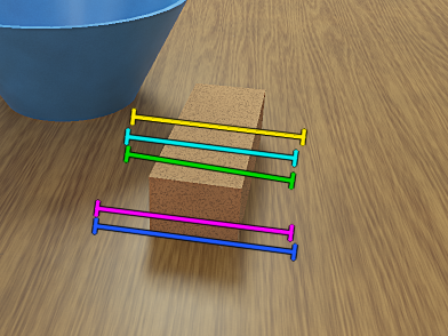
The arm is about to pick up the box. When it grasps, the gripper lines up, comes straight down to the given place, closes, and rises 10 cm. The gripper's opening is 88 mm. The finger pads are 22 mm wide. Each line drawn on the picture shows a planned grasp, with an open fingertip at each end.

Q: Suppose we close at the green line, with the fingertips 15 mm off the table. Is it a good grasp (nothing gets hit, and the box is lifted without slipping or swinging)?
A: Yes
